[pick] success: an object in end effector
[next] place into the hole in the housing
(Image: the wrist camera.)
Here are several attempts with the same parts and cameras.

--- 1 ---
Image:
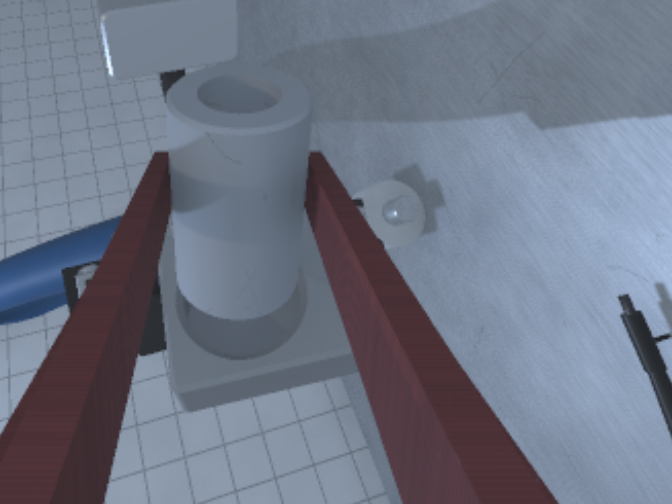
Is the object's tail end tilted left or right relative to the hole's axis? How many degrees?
8.2° right
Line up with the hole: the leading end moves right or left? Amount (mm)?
0.0 mm
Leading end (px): (236, 270)

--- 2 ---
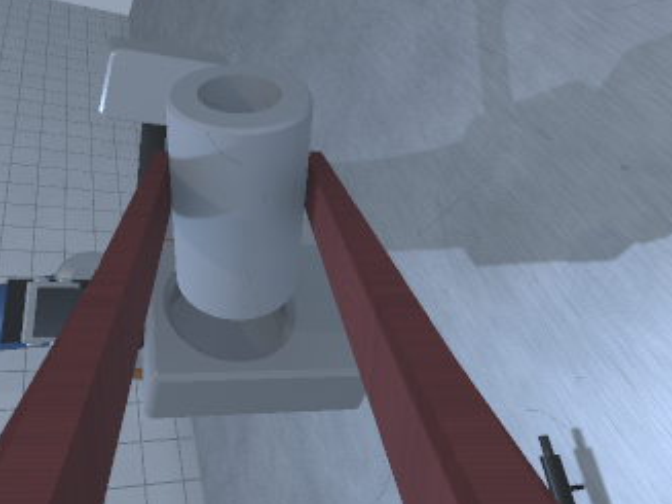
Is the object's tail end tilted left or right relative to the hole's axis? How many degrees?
10.0° left
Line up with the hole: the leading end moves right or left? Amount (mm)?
0.4 mm right
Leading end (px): (236, 270)

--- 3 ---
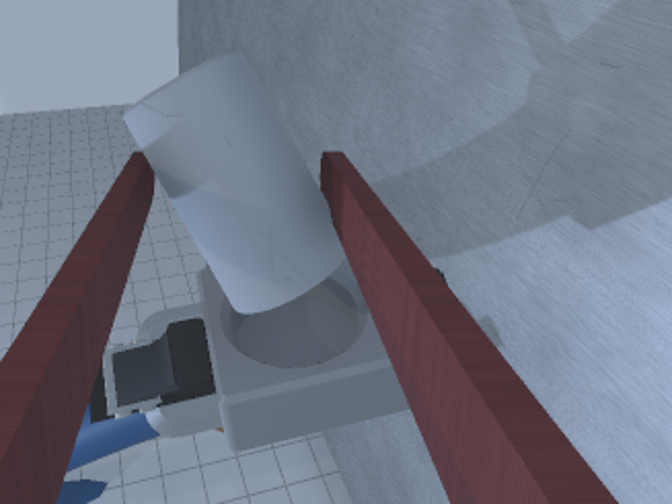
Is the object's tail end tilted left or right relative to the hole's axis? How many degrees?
23.3° left
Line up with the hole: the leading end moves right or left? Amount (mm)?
0.5 mm left
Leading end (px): (290, 271)
